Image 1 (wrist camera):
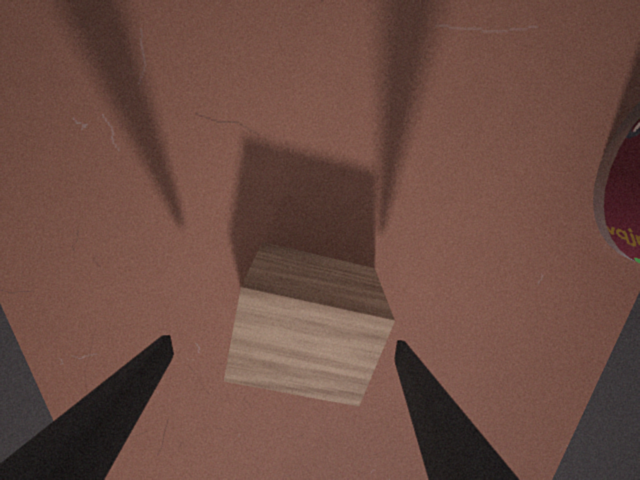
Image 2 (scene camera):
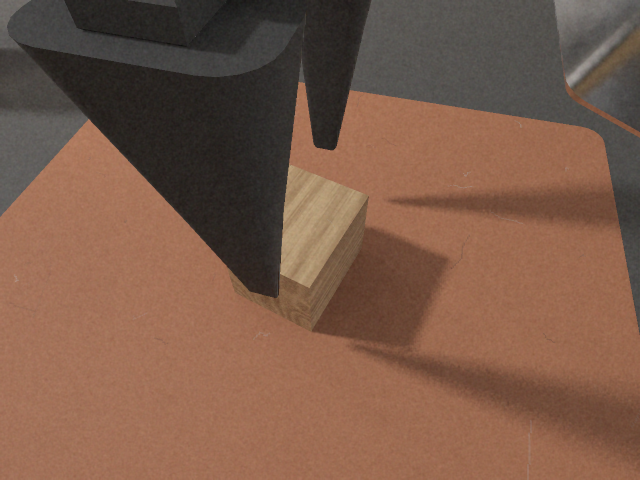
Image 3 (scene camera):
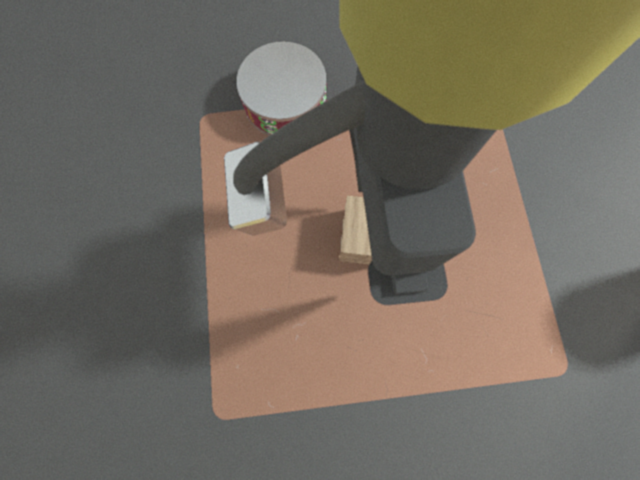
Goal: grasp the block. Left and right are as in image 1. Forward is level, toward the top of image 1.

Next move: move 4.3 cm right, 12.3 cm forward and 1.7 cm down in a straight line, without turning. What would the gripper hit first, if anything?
Nothing
